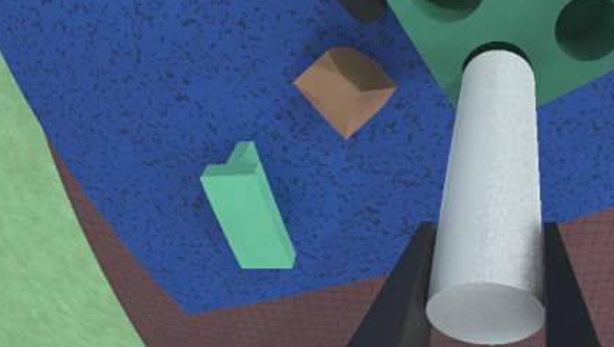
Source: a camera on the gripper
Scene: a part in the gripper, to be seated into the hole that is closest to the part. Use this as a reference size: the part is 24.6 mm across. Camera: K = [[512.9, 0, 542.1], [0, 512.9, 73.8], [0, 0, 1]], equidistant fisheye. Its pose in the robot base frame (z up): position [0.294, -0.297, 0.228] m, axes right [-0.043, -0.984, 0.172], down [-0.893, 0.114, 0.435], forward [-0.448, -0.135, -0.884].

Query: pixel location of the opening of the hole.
[496, 74]
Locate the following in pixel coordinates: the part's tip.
[498, 81]
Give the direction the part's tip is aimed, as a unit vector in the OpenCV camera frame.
[-0.04, -0.51, 0.86]
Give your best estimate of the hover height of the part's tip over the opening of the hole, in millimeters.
11.0 mm
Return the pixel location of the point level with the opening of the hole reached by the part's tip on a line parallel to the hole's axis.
[495, 68]
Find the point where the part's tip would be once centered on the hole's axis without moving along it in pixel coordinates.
[499, 88]
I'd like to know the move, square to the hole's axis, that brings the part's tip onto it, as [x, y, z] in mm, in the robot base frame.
[-2.6, -0.2, 0.0]
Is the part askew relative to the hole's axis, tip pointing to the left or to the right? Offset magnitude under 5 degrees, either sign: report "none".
right
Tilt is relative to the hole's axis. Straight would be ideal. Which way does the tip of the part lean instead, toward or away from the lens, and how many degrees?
Toward the lens, 3°
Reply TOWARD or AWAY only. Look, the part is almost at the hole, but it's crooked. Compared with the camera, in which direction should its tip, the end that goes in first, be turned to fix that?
AWAY
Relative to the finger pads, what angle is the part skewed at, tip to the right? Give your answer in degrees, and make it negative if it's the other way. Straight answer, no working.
-1
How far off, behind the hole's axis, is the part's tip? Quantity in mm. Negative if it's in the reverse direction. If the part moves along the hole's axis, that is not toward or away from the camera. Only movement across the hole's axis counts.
-2.6
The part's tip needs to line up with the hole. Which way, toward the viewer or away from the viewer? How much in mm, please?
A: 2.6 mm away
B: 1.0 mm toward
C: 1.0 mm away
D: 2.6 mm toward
A
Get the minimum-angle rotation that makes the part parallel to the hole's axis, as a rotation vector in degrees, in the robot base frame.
[8, 4, 0]
